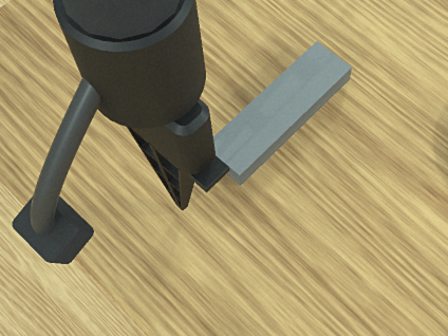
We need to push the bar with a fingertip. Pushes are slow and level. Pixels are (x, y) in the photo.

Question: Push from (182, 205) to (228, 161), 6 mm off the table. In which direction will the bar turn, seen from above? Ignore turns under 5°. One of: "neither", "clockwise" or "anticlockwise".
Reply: neither
